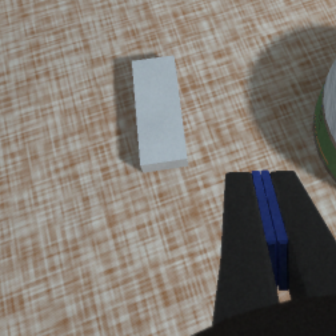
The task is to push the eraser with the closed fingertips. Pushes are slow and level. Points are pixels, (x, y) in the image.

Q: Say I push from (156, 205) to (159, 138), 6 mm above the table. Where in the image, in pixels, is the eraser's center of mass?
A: (159, 111)

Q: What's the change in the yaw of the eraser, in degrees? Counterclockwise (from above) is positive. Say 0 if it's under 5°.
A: 0
